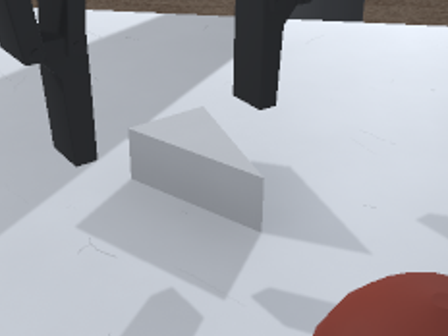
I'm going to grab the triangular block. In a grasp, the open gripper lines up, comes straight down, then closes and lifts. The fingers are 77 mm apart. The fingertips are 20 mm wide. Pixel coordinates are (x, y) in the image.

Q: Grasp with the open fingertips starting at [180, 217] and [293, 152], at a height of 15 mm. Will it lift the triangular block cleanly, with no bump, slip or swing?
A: Yes
